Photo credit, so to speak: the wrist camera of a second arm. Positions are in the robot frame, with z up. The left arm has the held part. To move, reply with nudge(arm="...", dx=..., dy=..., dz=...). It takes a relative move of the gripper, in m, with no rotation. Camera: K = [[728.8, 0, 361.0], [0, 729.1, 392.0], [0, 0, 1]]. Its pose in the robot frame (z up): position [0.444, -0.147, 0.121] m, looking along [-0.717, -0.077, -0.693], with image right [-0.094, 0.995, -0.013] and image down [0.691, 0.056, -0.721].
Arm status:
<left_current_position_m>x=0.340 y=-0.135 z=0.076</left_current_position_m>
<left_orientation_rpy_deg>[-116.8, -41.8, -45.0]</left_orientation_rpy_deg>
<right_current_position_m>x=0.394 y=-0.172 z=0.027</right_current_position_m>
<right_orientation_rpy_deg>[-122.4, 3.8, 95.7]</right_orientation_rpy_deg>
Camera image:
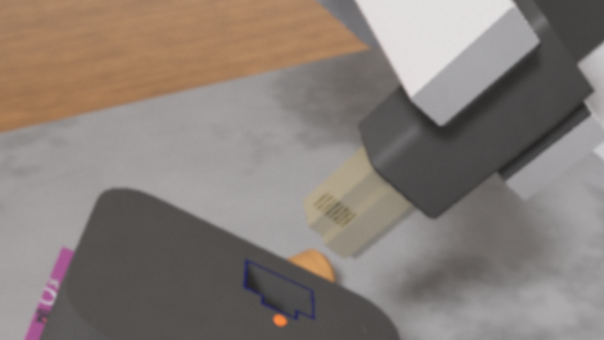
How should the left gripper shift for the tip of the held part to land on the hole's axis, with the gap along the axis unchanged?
nudge(arm="left", dx=0.007, dy=-0.002, dz=0.002)

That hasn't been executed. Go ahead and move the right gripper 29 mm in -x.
nudge(arm="right", dx=-0.029, dy=0.000, dz=0.000)
